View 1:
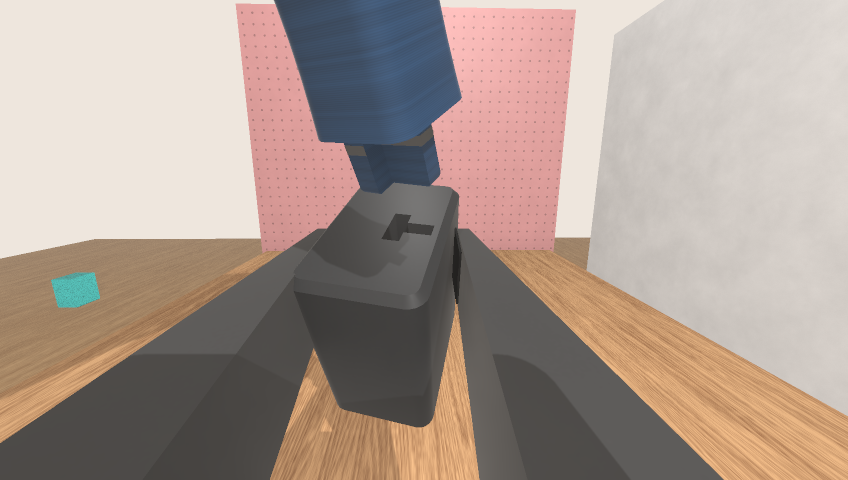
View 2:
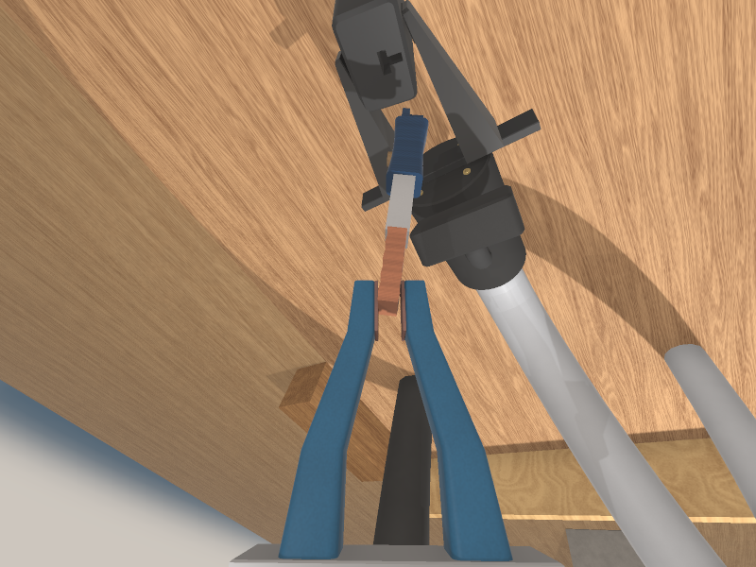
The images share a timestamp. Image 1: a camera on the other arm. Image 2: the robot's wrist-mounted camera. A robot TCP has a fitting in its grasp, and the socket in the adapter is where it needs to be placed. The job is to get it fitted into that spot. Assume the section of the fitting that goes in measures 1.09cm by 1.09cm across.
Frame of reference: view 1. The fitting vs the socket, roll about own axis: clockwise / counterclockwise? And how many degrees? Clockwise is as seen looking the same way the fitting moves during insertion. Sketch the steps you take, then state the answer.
Across its tip, its midline runs from (382, 175) to (434, 181)
Matched to the socket, that would run from (378, 180) to (438, 176)
So it's rolled about 17° clockwise
So: 17° clockwise
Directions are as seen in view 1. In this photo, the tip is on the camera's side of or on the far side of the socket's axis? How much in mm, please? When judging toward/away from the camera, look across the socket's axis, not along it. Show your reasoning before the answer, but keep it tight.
View 1: tip at (407, 178), socket at (410, 228)
View 2: tip at (412, 117), socket at (391, 60)
Let g be the gap along the axis, d the offset away from view 1's camera, and s the offset to the right in view 1
s ≈ 0.1 mm
In view 1 it looks 8.1 mm out along the axis: 0.82 g + 0.58 d = 8.1
In view 2 it looks 25.3 mm out along the axis: 0.45 g - 0.76 d - 0.47 s = 25.3
Solving: g = 23.6 mm, d = -19.4 mm
So: 19.4 mm to the camera's side
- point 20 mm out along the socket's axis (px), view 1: (404, 153)
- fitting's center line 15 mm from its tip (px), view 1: (381, 80)
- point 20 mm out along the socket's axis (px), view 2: (391, 82)
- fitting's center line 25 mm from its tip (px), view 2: (408, 153)
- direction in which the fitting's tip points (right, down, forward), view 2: [0.14, -0.91, 0.39]
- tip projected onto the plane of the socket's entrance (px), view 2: (410, 90)
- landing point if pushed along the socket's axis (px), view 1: (414, 281)
